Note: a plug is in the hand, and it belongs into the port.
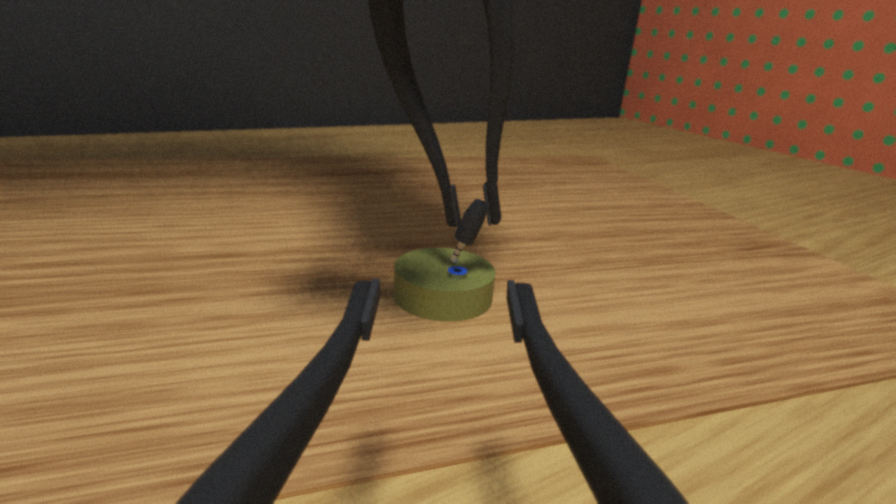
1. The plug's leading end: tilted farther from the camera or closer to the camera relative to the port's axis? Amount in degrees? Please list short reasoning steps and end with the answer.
If it were straight, the plug would be seen about 66° from end-on
It's seen about 59° from end-on
Its top leans 66 - 59 = 7° closer to the camera, so its leading end points farther from the camera
=> farther, 7°
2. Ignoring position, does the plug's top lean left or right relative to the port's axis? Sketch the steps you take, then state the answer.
Leading end at (453, 260)
30 mm back along its center line: (476, 211)
If it were straight, that would be at (458, 203)
The difference has a component of 19.2 px right
At about 2.11 px/mm, that's 19.2 / 2.11 = 9.1 mm
Its top leans asin(9.1 / 30) = 18° that way, so its leading end points left
=> right
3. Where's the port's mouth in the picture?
(457, 270)
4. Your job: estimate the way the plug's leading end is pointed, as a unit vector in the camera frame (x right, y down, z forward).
[-0.36, 0.79, 0.50]
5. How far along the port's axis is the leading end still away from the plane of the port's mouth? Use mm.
4.8 mm
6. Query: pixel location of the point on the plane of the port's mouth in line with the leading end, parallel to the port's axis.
(452, 269)
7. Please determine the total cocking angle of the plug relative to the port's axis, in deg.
19°
